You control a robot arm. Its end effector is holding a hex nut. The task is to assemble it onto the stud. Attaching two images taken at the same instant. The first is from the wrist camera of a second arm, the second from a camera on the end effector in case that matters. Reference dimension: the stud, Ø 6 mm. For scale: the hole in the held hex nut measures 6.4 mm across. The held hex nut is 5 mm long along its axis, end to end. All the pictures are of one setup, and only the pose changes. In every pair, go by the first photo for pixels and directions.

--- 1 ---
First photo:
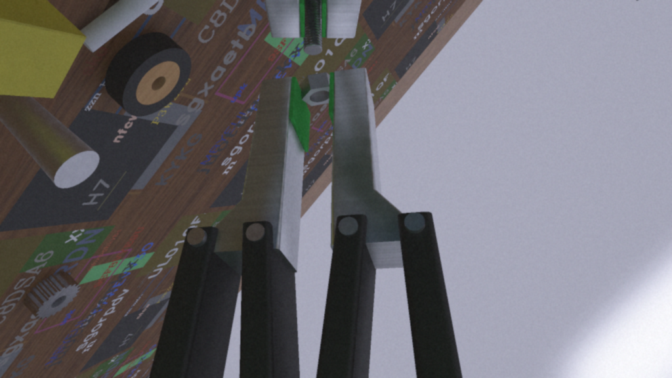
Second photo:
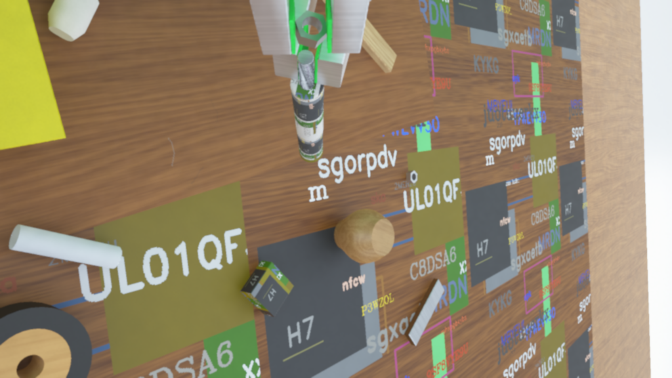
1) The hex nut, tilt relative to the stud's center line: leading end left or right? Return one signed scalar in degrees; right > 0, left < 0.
-10
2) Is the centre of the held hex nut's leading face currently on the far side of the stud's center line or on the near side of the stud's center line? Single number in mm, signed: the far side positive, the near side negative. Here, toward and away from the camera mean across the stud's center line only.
-2
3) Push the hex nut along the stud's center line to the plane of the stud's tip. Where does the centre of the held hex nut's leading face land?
[316, 46]
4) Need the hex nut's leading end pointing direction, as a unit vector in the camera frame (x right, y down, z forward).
[-0.20, -0.92, 0.32]
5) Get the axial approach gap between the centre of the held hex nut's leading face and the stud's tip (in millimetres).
12

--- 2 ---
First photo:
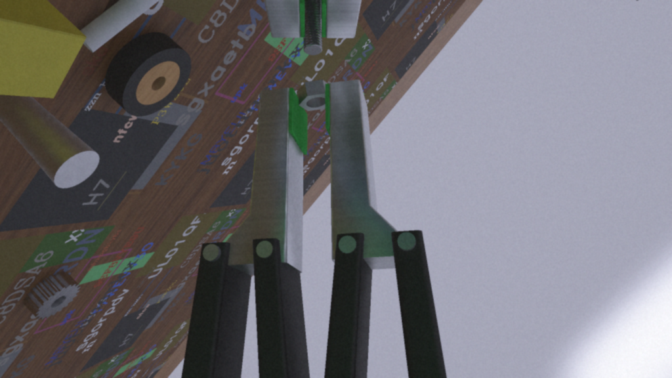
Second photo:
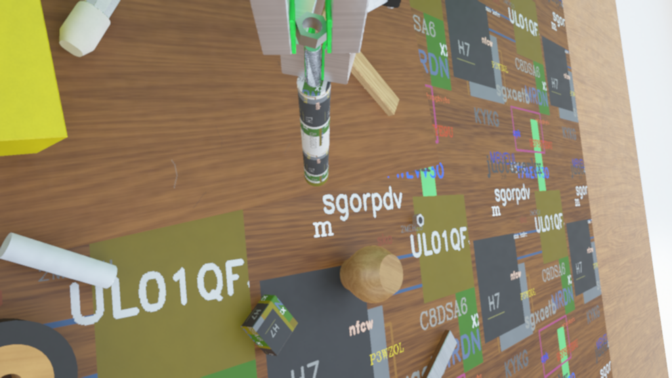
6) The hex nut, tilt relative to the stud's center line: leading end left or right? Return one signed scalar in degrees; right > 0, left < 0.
-9
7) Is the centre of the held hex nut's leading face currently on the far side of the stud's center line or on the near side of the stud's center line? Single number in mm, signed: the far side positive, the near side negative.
+4
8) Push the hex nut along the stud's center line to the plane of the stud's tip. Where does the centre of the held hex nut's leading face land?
[313, 58]
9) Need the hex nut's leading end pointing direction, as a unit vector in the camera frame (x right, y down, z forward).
[-0.19, -0.93, 0.31]
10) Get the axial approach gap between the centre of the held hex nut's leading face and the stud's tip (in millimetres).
11

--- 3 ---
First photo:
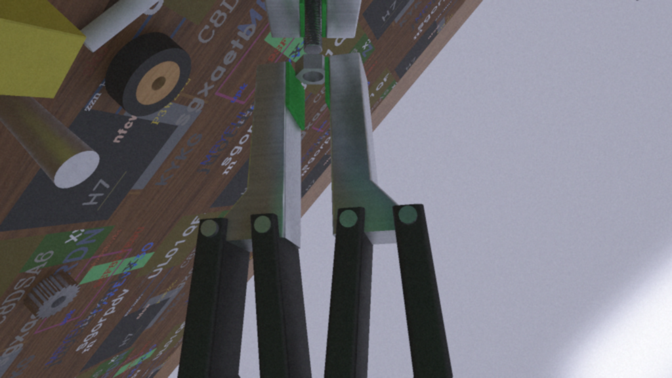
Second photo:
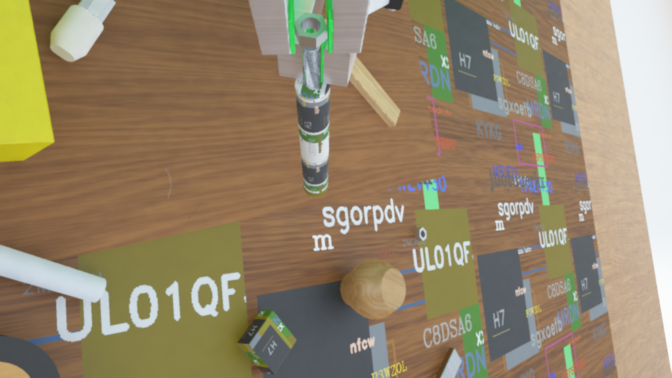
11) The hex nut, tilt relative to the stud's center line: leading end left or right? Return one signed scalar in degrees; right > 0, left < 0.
0
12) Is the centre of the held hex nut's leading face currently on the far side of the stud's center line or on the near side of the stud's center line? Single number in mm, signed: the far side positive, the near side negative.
0
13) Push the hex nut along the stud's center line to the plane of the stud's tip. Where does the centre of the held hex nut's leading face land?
[312, 50]
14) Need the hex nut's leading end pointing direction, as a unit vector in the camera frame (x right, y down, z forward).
[-0.02, -0.96, 0.29]
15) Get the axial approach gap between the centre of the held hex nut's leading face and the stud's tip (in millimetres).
4

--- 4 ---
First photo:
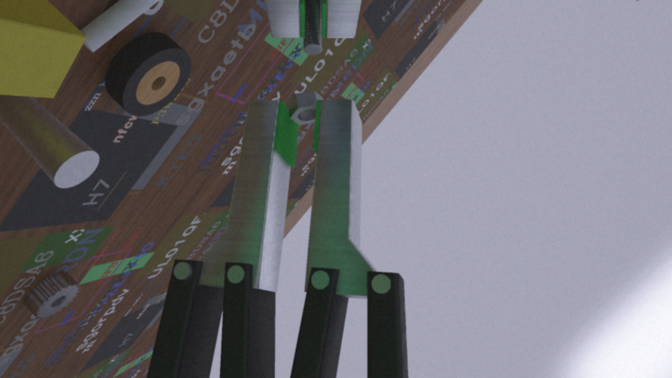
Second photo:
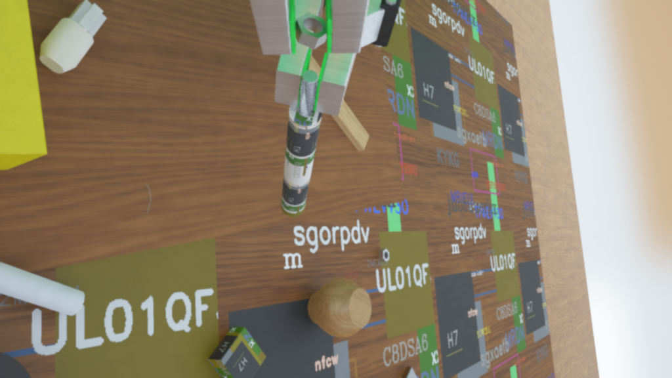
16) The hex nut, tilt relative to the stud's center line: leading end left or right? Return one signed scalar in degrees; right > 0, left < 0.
-10
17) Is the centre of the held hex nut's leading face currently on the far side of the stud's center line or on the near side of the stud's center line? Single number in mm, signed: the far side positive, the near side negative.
-1
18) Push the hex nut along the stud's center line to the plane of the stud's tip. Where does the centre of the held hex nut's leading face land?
[305, 47]
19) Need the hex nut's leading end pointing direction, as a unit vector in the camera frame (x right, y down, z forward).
[-0.21, -0.90, 0.37]
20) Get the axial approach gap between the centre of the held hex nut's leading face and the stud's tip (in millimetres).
18
